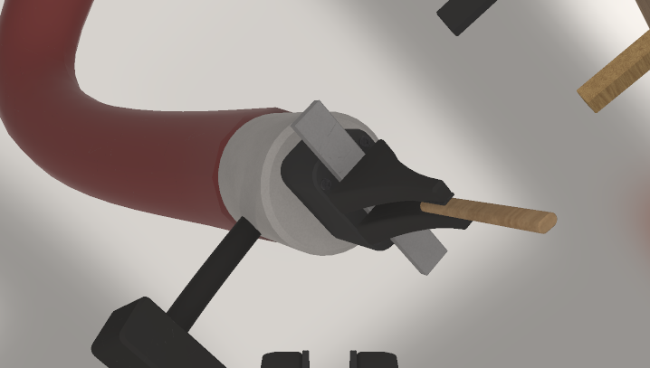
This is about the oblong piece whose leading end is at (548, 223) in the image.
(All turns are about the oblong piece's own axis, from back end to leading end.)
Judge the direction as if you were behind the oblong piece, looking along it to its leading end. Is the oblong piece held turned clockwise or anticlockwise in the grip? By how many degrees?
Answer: 11 degrees anticlockwise

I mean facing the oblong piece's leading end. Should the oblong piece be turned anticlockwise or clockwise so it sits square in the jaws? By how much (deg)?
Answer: 11 degrees anticlockwise

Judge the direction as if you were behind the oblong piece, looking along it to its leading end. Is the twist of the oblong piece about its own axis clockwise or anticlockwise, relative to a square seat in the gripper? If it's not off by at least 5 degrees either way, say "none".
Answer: Anticlockwise

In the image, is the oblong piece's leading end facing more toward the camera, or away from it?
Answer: Toward
